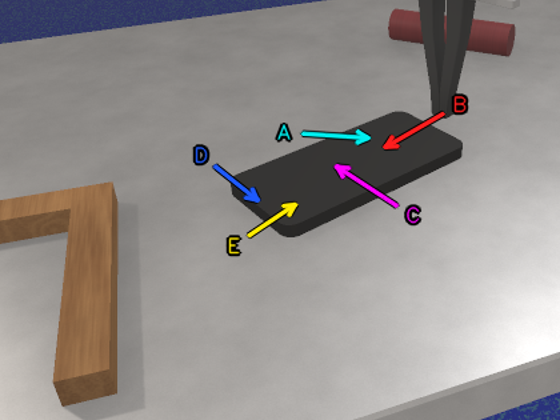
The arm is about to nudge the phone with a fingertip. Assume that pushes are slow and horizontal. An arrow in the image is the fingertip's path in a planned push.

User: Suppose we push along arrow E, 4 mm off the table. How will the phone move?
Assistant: It slides along with almost no turn.
